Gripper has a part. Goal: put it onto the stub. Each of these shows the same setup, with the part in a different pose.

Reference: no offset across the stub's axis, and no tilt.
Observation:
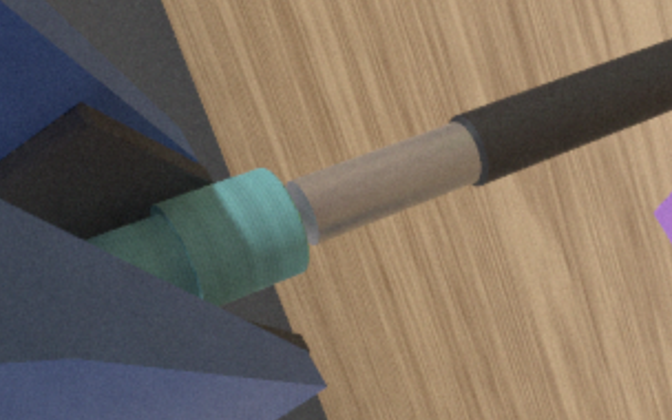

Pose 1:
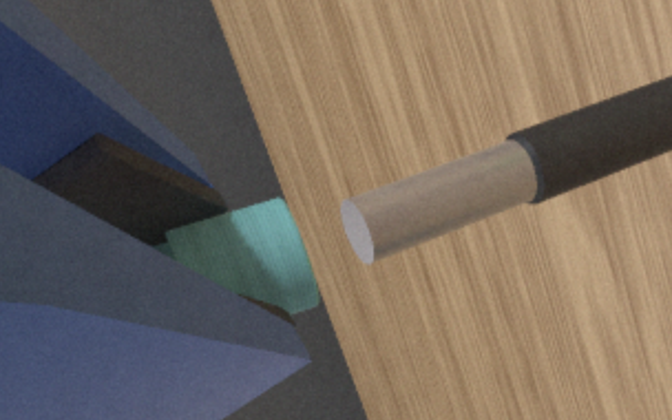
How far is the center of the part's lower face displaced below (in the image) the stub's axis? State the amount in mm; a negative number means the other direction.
-0.2

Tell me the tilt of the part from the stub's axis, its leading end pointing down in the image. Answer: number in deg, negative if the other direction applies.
3

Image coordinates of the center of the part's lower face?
(300, 251)

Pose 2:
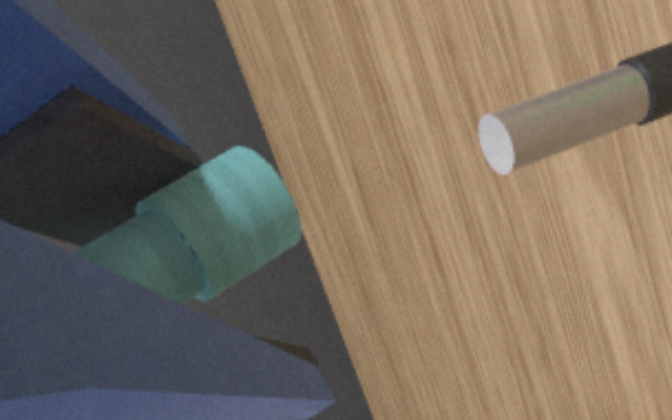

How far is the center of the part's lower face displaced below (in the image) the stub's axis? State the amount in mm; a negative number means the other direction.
-3.3

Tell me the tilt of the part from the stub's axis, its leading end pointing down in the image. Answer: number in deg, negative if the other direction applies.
-10

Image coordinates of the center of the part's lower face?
(267, 195)

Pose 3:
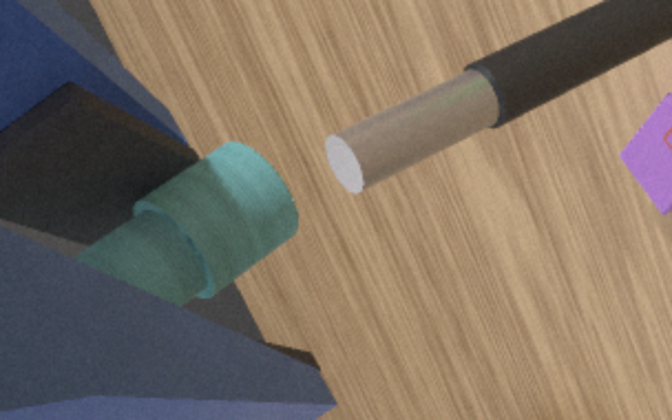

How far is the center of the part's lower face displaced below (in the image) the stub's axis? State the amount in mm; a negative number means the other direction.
-1.4

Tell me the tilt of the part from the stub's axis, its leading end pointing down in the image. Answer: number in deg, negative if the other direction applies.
-8

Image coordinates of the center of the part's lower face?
(261, 189)

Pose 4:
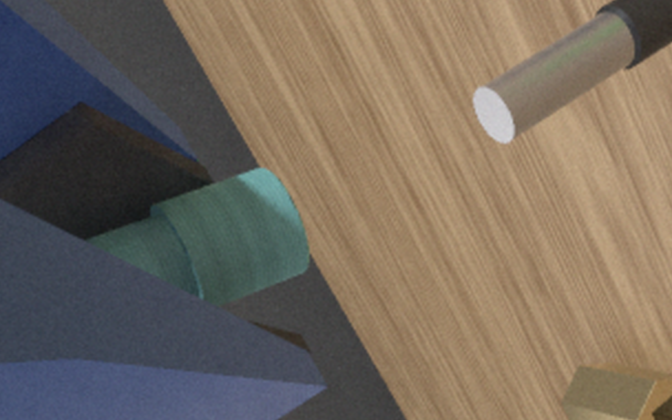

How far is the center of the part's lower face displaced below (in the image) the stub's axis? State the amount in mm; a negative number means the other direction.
-2.2

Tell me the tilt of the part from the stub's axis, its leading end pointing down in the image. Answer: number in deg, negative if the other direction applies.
10

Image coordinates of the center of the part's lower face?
(283, 220)

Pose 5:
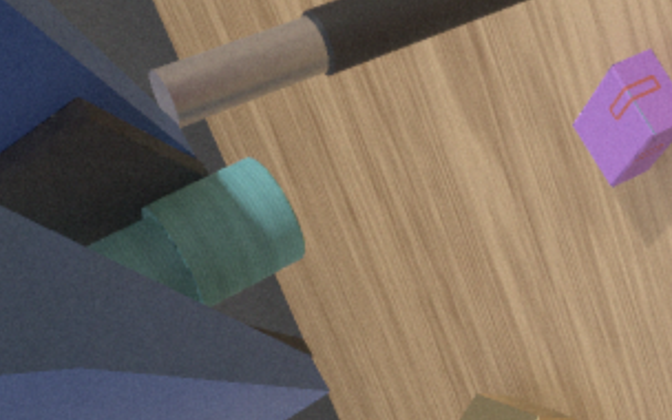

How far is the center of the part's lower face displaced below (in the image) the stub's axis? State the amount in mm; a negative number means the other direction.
14.4

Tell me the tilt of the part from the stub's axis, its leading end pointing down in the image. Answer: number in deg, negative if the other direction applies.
-3

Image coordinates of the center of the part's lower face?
(276, 208)

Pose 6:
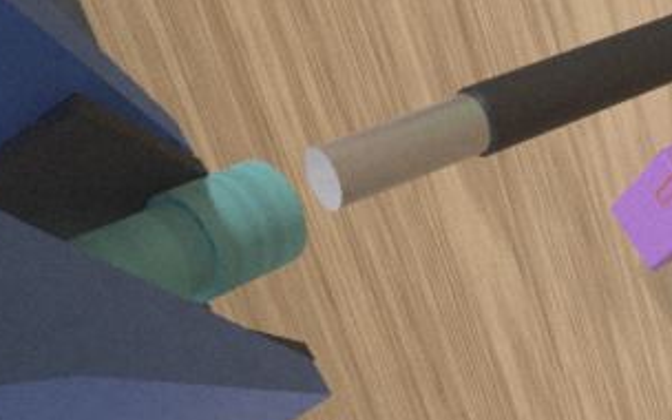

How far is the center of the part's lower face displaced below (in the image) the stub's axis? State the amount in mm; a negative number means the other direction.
1.1

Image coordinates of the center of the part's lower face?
(270, 211)

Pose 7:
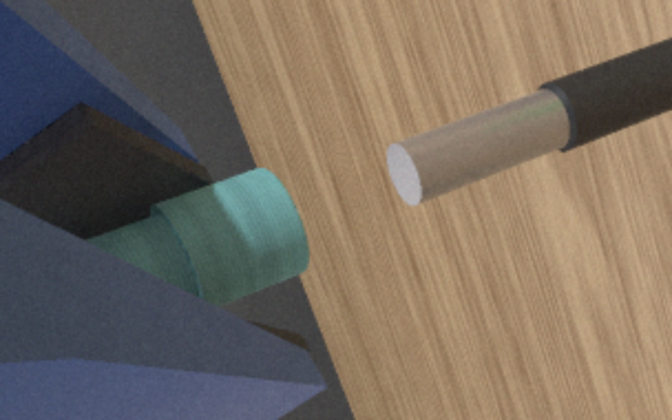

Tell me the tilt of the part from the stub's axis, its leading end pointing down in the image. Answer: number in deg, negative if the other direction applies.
0

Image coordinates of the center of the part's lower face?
(283, 220)
